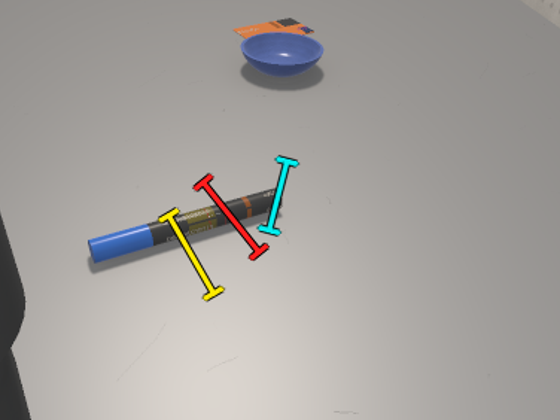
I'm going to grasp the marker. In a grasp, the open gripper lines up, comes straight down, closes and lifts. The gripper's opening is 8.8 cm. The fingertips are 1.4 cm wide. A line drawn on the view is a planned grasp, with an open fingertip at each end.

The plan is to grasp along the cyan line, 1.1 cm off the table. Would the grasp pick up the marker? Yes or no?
No
